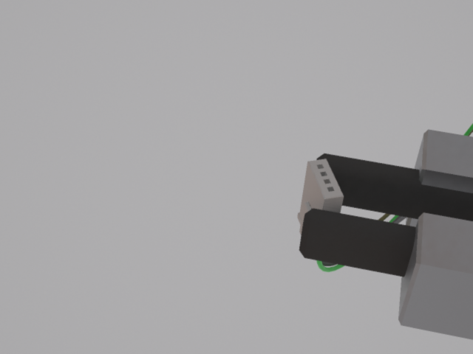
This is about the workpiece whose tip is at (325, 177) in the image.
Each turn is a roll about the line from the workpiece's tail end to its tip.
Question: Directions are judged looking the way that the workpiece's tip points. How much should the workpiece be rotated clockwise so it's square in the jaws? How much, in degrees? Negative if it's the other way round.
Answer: -26
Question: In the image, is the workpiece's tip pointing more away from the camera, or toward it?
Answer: toward
